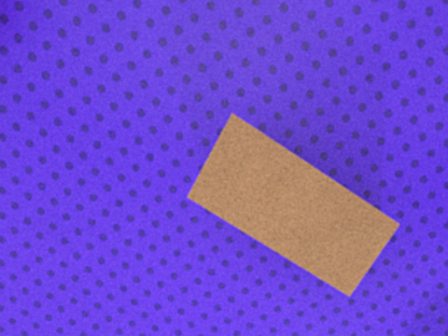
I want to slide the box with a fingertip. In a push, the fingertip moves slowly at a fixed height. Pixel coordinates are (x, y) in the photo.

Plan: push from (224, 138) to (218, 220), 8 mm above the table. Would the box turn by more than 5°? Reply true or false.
true
